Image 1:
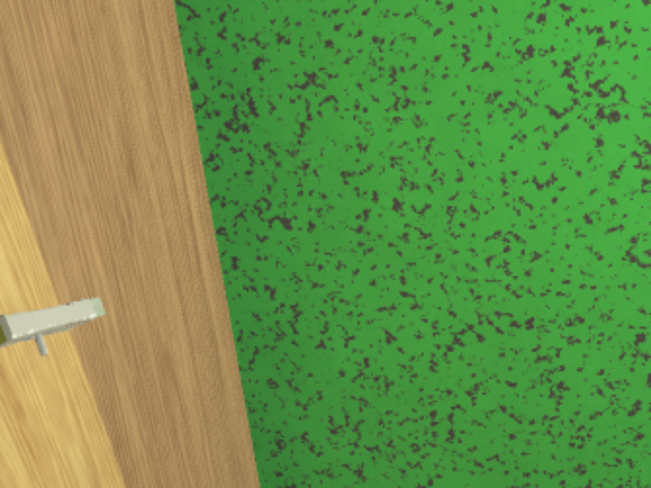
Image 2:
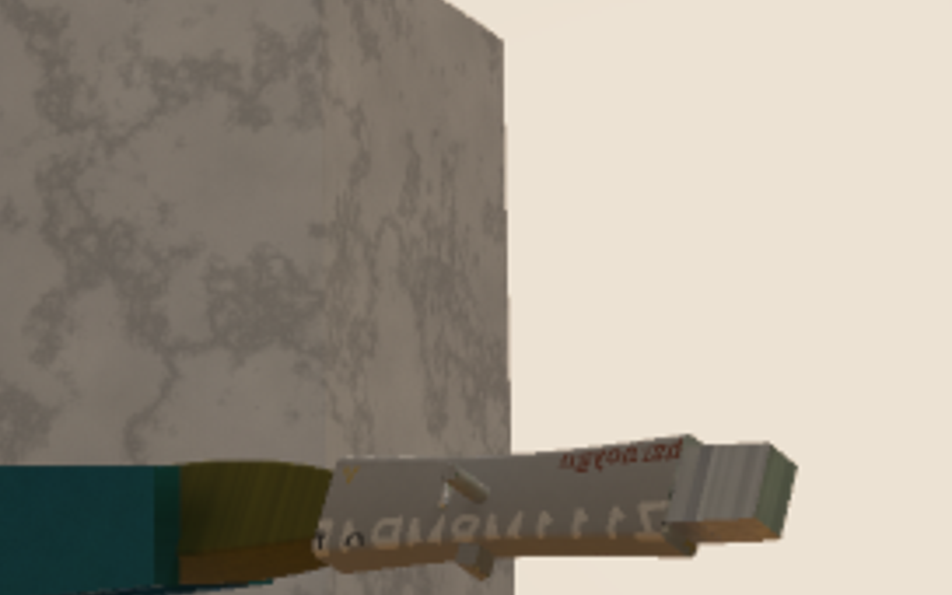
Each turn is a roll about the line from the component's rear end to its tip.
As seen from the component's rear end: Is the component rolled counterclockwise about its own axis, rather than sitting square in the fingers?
yes
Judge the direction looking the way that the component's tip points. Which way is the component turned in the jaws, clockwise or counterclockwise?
counterclockwise
